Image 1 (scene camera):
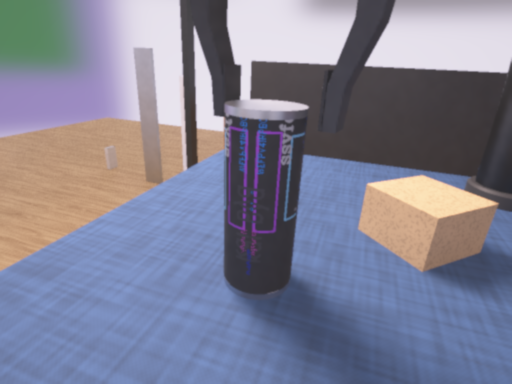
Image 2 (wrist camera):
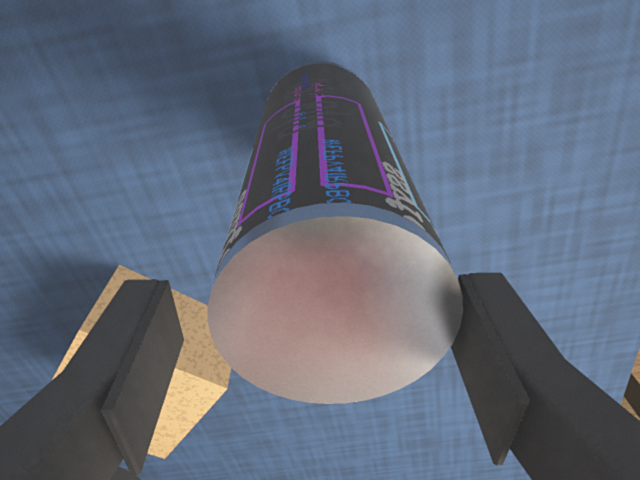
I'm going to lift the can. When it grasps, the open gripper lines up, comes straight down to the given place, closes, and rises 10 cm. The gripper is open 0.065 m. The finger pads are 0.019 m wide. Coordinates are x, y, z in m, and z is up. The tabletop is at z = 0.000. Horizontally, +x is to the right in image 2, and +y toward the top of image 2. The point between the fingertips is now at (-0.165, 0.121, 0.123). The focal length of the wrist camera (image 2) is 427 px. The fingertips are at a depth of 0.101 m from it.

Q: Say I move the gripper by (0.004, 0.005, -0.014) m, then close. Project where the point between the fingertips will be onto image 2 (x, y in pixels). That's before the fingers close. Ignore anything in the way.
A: (330, 254)

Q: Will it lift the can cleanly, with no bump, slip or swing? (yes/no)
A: yes

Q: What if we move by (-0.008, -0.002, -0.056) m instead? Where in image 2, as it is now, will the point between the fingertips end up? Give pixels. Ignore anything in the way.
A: (289, 201)

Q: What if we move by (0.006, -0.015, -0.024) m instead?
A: (333, 289)

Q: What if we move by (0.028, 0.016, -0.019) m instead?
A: (423, 206)
